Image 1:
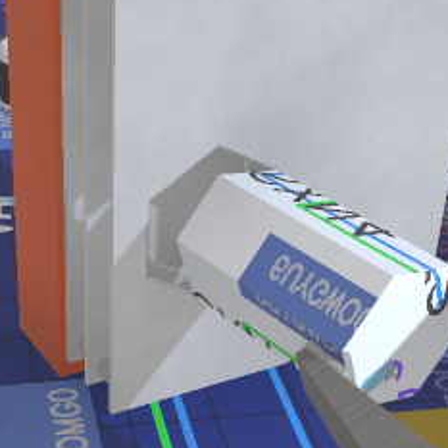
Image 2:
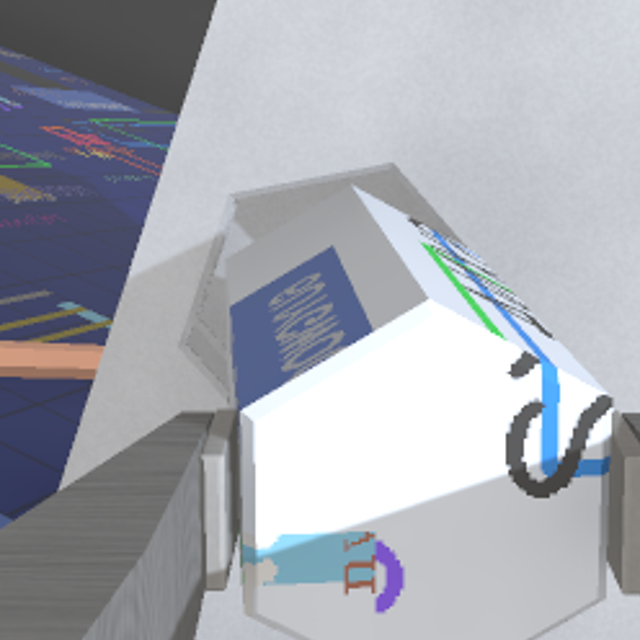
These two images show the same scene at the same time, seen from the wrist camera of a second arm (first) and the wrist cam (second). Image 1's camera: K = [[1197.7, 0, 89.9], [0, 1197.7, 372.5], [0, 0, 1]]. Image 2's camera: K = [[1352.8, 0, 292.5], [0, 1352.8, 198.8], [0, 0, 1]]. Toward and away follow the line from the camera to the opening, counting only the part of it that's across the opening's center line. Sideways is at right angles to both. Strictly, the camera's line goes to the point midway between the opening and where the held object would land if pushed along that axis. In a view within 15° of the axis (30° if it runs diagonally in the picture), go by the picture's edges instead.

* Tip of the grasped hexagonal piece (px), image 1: (231, 231)
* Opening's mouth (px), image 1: (213, 225)
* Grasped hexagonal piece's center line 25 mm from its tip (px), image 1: (292, 269)
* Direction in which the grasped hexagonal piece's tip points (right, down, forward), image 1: [-0.54, -0.47, 0.70]
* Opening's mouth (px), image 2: (338, 317)
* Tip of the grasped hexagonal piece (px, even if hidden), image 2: (350, 323)
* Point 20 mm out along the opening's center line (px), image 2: (336, 352)
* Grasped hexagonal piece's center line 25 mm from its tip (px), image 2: (373, 378)
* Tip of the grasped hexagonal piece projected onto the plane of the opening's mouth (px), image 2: (350, 312)
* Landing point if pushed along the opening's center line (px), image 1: (218, 220)

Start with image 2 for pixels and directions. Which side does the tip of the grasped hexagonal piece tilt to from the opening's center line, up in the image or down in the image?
Up

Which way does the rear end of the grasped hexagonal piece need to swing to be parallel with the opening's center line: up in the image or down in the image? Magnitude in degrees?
2° up

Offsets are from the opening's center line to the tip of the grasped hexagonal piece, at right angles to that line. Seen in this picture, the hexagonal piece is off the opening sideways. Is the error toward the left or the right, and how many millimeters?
Toward the right, 2 mm

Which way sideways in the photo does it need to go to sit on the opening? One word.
left

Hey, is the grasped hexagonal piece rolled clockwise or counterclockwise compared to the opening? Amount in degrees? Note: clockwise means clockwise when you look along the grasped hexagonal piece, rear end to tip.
19° counterclockwise

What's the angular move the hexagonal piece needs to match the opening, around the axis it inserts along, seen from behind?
19 degrees clockwise

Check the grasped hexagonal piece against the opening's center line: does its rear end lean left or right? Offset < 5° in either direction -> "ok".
Right

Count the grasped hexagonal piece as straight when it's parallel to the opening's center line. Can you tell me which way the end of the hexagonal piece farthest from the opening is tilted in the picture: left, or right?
Right

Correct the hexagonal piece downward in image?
Yes

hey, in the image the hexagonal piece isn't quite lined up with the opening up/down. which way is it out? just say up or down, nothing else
up

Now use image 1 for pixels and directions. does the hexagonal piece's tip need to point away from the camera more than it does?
yes

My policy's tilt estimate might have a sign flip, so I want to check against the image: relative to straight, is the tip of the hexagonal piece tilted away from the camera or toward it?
The tip is tilted toward the camera.

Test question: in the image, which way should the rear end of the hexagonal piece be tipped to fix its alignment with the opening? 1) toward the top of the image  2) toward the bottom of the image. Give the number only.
2

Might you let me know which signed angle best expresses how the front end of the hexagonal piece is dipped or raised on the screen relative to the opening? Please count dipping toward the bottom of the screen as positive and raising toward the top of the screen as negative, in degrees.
+5°
